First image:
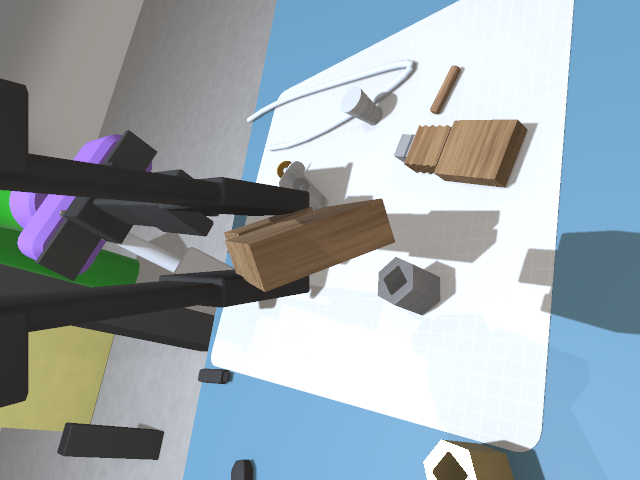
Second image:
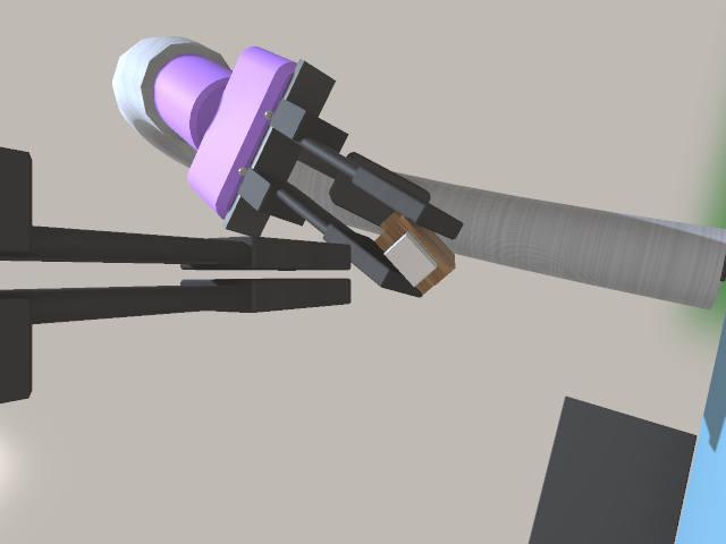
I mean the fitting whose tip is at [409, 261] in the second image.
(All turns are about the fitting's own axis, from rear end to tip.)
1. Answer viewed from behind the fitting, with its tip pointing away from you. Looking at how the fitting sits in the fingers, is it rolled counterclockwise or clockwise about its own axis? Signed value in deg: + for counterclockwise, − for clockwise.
19
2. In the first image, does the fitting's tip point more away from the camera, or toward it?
Away
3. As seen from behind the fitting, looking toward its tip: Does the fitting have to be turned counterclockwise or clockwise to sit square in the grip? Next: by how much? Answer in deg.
19 degrees clockwise
